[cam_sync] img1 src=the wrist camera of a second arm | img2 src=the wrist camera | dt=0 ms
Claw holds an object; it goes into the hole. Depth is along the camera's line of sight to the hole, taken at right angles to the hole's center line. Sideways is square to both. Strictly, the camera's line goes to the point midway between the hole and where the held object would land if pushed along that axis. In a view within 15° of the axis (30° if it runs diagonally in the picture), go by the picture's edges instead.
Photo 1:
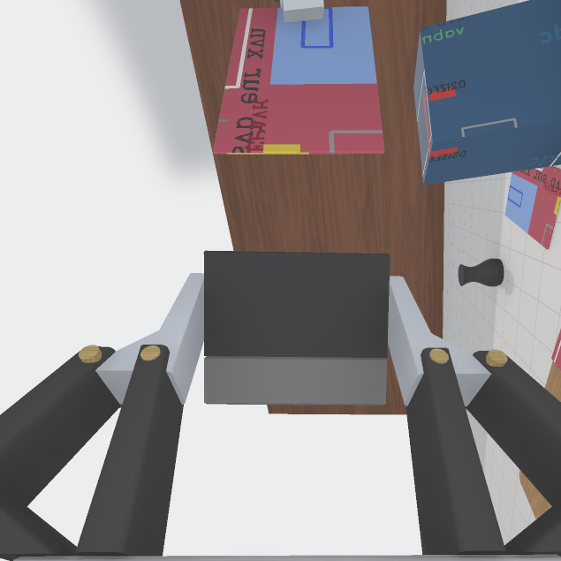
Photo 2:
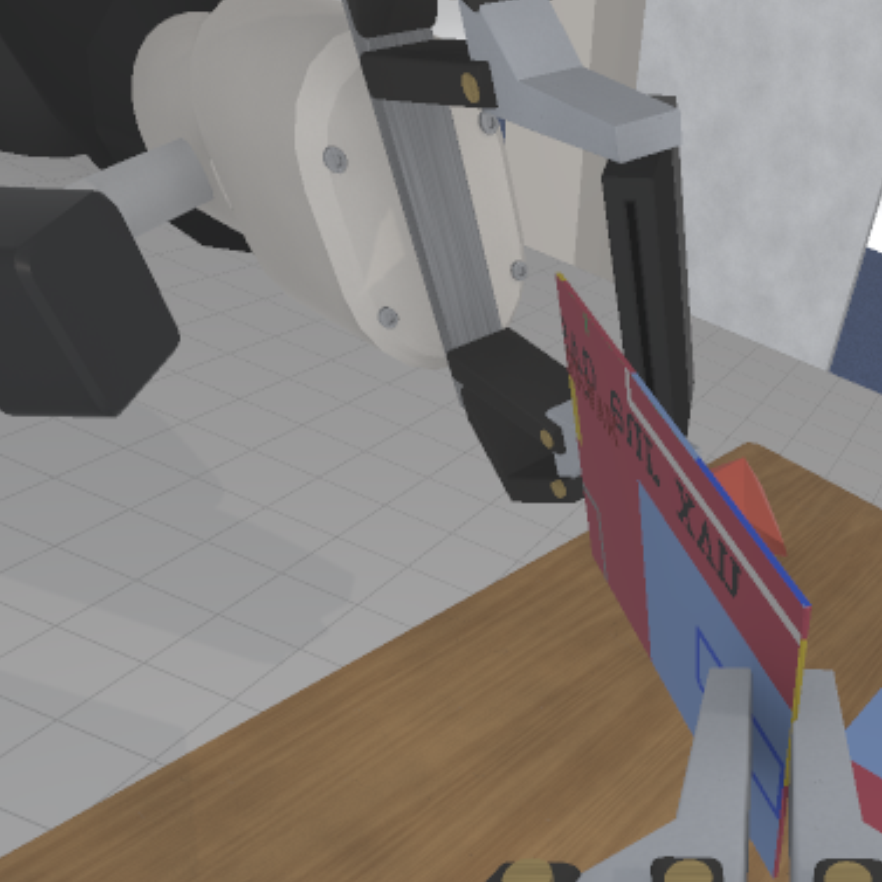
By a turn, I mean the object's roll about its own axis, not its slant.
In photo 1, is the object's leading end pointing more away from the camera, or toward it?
toward
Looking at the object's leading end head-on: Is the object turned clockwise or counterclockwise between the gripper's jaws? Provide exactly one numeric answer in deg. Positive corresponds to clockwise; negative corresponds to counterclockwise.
-3
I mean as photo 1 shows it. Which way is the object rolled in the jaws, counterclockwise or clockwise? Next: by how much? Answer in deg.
3° counterclockwise
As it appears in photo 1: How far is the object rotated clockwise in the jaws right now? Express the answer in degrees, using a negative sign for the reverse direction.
-3
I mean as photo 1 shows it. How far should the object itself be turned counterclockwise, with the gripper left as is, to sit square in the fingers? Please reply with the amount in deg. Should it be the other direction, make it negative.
-3
